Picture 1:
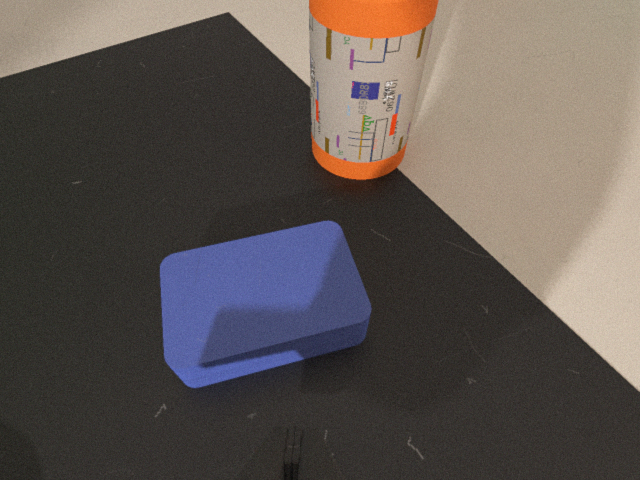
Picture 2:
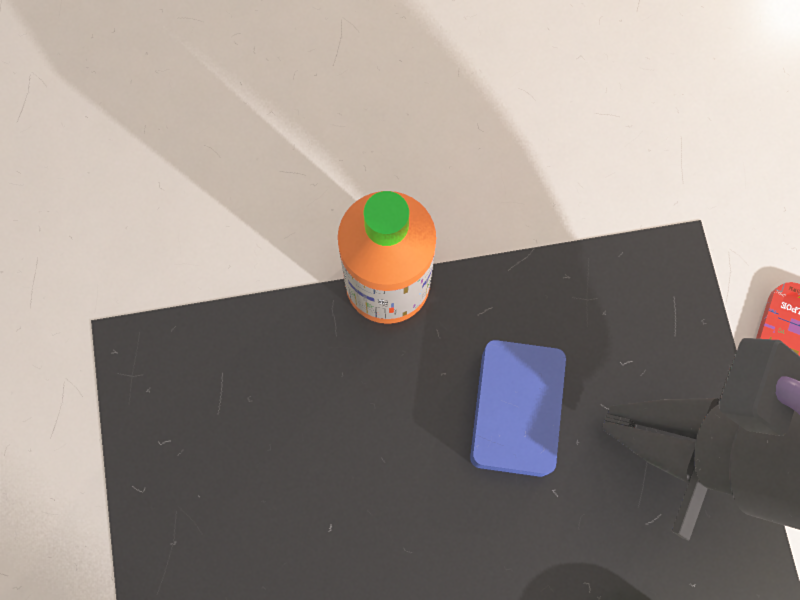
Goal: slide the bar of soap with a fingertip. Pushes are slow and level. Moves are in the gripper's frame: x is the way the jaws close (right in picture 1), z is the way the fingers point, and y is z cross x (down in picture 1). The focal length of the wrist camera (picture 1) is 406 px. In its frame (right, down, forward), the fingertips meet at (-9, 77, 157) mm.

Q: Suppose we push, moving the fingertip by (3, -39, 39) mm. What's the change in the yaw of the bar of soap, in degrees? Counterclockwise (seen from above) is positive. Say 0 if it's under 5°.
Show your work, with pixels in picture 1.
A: The push goes from (295, 438) to (307, 308).
In picture 1, it goes mostly up.
The center of mass is at (265, 299). Projected to the push's height, it's at (263, 293).
The push's line passes right of the center of mass.
Pushing up, right of the center of mass, turns it counterclockwise.
Answer: 17
